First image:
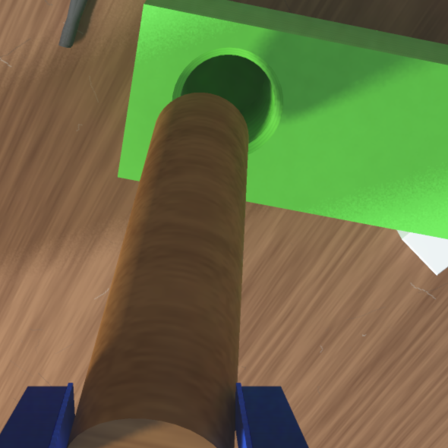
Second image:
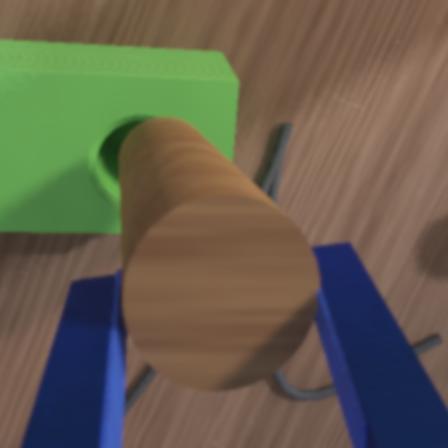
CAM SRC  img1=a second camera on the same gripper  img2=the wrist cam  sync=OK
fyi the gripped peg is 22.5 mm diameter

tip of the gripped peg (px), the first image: (200, 137)
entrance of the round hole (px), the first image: (227, 105)
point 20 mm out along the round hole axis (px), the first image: (229, 127)
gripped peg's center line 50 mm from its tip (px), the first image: (181, 262)
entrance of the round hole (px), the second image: (141, 165)
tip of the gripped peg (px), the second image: (164, 161)
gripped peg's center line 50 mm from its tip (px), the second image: (183, 204)
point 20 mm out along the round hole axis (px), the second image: (141, 193)
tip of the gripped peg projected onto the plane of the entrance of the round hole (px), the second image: (163, 145)
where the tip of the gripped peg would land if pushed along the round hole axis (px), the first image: (201, 123)
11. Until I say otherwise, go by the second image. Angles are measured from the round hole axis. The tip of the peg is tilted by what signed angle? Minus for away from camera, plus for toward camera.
-10.5°
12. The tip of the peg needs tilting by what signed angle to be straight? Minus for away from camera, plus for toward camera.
+10.5°
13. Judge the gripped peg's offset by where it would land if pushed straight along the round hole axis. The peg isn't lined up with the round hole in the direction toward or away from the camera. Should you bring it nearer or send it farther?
Farther
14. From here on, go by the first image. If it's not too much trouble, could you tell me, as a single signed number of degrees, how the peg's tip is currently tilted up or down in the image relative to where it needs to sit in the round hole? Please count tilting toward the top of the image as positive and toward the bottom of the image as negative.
+10.3°
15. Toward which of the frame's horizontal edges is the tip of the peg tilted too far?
Toward the top edge
